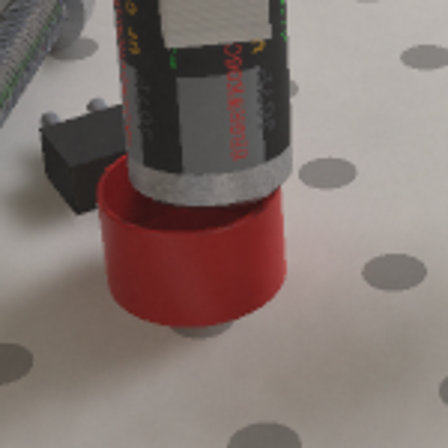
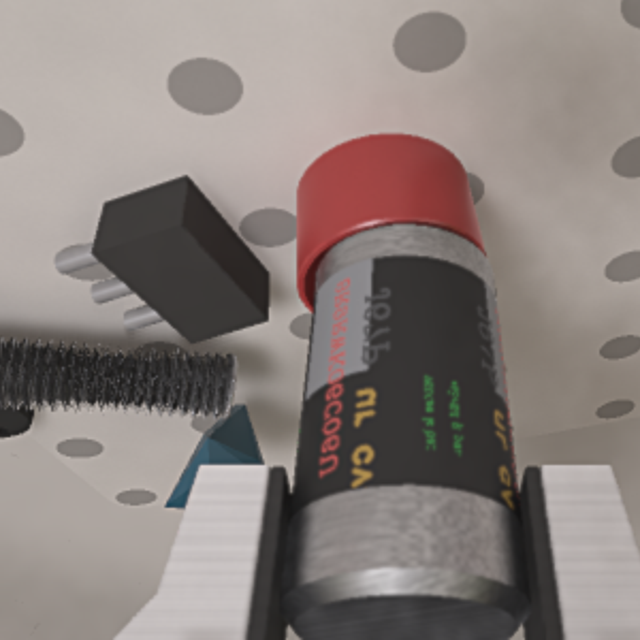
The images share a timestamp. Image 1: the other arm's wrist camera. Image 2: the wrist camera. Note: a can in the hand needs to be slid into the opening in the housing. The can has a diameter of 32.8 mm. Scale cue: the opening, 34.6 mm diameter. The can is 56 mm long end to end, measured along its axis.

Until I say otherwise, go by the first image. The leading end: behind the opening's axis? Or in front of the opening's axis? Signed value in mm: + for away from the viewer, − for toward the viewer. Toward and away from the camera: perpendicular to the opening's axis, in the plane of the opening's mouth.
-1.7
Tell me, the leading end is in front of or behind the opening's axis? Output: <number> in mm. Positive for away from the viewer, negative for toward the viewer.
-1.7
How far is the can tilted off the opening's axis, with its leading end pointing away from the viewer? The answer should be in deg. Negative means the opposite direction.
-7
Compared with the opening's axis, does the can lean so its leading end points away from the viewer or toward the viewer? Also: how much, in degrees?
Toward, 7°
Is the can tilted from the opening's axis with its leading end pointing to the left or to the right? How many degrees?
Left, 1°
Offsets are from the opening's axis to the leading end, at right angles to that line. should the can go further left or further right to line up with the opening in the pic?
further left
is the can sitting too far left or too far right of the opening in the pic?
too far right
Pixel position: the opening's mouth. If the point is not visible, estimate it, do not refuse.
[188, 183]
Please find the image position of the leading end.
[211, 177]
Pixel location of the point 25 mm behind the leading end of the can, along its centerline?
[203, 61]
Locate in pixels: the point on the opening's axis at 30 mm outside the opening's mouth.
[175, 51]
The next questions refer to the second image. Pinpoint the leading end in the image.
[405, 274]
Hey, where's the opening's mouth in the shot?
[393, 282]
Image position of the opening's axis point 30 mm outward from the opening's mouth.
[412, 435]
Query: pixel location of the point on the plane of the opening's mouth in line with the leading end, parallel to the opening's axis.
[404, 266]
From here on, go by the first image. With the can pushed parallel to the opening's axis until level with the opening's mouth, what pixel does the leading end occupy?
[211, 185]
